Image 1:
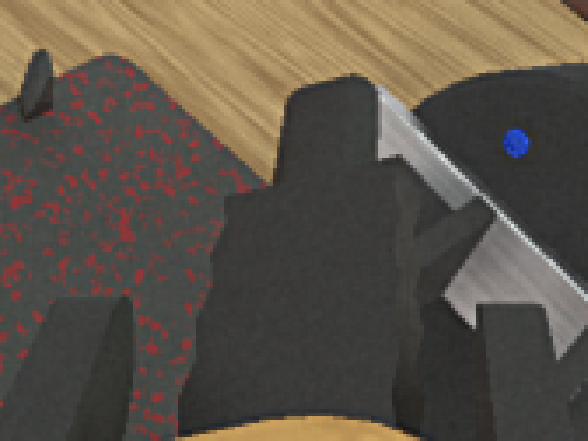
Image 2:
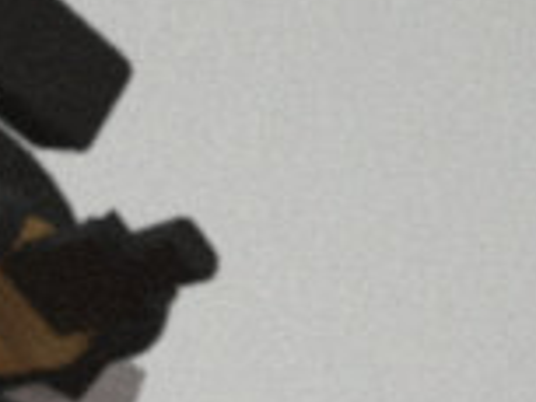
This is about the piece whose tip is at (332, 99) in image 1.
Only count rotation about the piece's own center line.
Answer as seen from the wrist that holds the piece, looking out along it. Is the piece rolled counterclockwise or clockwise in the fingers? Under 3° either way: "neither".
Counterclockwise
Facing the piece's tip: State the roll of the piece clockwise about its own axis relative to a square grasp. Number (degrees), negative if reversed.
19
